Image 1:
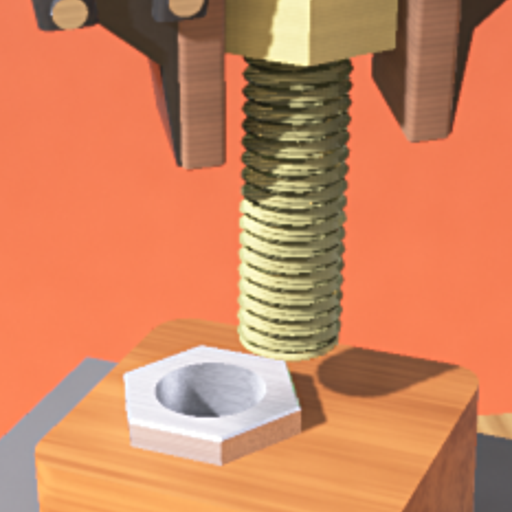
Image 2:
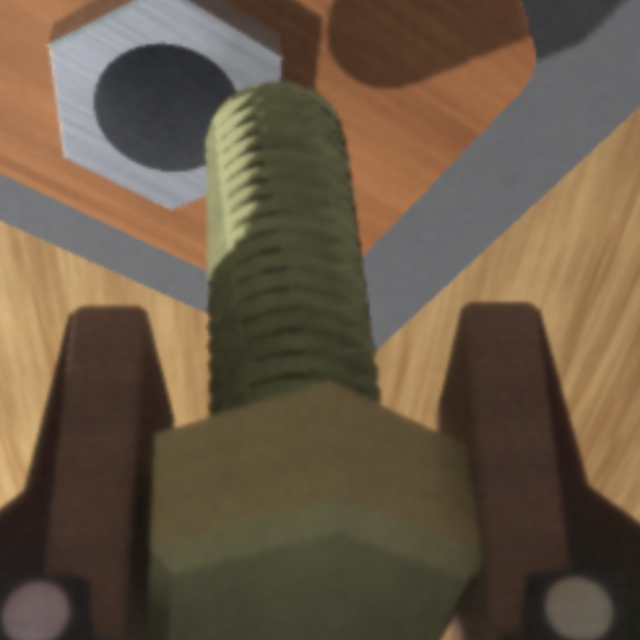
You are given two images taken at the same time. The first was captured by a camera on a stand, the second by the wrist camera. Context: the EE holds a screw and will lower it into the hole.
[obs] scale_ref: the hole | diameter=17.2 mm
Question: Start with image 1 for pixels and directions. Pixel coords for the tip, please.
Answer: (289, 339)
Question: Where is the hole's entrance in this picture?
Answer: (210, 389)
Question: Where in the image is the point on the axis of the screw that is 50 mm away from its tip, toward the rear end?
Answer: (299, 21)
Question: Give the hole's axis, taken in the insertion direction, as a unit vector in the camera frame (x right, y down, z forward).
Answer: [0.06, 0.89, 0.45]
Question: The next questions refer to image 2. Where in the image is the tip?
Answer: (276, 140)
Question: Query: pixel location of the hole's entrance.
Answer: (167, 111)
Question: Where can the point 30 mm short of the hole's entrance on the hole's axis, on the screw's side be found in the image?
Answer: (150, 292)
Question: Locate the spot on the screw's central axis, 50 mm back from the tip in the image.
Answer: (303, 509)
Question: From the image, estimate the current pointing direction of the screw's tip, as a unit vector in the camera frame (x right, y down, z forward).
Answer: [-0.06, -0.81, 0.59]
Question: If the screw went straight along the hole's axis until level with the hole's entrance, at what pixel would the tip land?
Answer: (275, 104)
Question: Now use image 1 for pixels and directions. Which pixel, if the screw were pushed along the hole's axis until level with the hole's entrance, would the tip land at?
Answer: (289, 377)
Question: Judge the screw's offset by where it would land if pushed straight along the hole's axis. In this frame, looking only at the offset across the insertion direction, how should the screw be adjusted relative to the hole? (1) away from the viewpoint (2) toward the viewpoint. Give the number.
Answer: 2
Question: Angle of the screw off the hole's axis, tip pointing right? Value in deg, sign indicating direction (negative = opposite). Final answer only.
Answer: -2.2
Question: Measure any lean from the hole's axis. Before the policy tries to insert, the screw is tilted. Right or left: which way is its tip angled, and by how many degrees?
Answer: Left, 2.2 degrees
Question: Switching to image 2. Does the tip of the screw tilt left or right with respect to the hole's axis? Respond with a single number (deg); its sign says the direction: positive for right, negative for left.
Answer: -2.2
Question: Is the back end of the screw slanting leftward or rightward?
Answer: It slants rightward.
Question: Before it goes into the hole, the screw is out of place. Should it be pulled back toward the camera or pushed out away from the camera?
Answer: Pushed out
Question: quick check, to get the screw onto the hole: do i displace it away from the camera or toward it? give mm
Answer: away from the camera, 2.1 mm
